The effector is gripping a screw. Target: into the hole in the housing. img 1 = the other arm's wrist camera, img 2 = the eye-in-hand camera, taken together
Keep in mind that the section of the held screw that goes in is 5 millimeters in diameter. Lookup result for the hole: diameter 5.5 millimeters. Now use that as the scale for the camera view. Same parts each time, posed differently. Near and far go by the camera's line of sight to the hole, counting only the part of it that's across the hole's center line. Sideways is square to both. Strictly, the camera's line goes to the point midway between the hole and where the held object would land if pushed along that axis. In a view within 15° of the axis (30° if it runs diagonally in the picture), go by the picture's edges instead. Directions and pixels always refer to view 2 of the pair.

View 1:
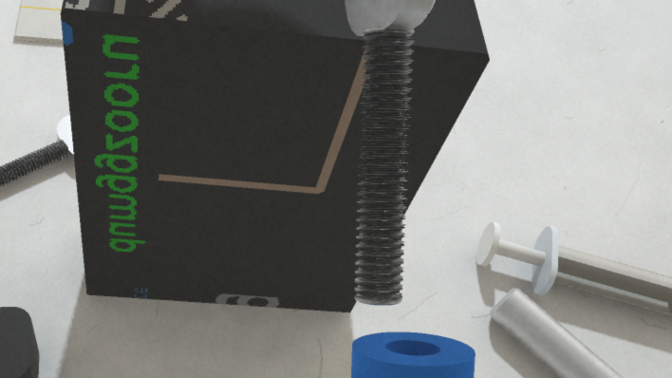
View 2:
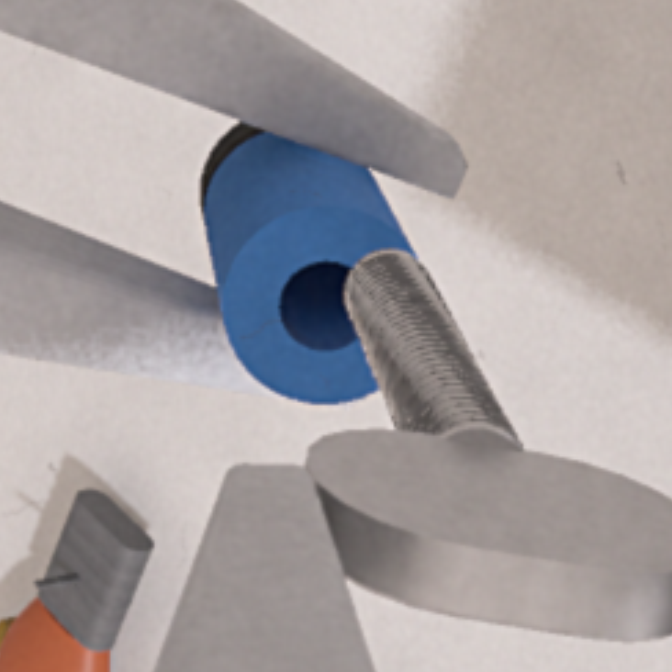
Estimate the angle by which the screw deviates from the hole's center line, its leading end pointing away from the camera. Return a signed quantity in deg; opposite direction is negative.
0

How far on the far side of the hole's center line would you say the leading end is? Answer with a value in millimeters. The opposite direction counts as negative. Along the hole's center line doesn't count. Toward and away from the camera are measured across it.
-1.1
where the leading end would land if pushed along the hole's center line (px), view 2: (377, 266)

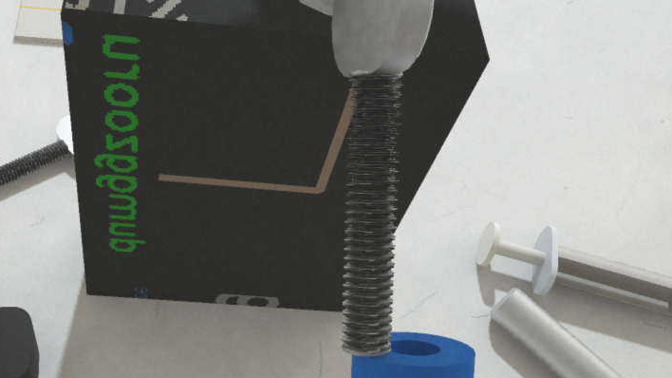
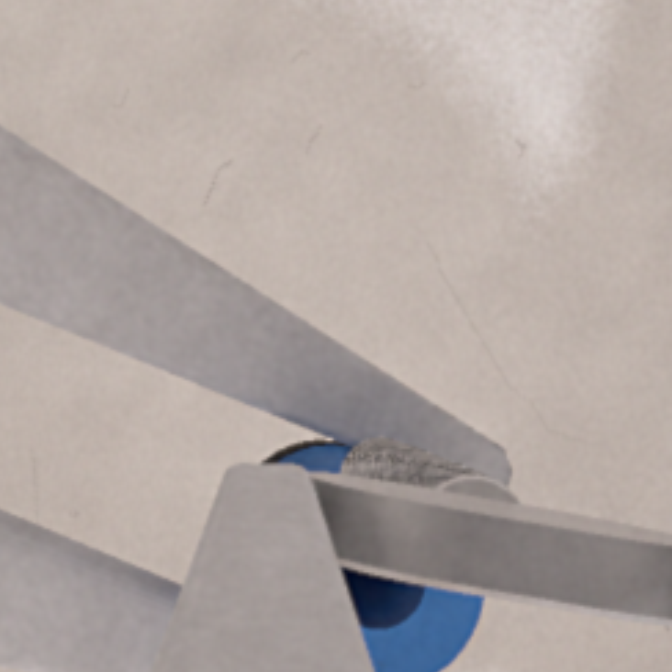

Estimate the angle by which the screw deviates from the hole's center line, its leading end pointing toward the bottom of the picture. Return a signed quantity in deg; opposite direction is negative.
0

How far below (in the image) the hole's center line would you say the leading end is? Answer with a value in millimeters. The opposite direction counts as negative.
-5.2
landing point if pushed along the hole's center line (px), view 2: (381, 482)
